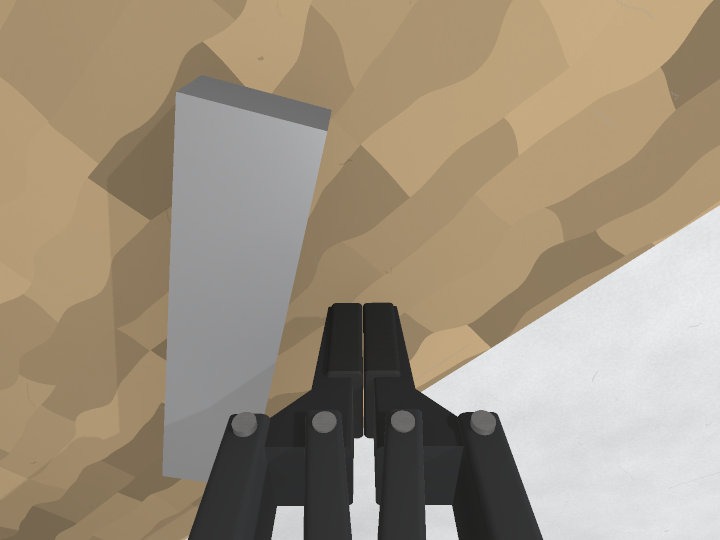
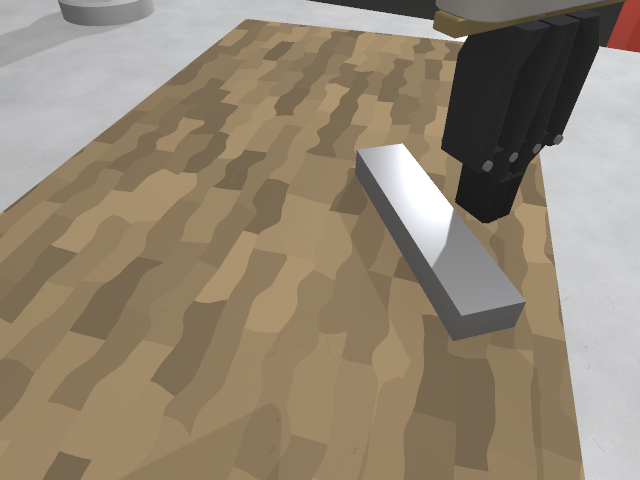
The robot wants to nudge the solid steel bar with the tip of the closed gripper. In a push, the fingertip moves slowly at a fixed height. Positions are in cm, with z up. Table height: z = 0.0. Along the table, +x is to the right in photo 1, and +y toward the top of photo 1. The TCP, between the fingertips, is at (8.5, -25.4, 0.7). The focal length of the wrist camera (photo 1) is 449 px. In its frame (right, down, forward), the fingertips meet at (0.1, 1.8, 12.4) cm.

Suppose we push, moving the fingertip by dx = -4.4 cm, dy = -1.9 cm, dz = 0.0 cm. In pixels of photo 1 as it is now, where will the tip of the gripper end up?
(216, 382)

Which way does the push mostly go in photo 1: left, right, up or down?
left

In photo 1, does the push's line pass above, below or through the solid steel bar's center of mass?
Below it

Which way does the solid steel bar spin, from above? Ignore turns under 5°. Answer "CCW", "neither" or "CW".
CW

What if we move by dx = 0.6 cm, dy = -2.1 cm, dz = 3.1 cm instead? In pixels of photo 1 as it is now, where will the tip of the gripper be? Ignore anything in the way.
(387, 485)
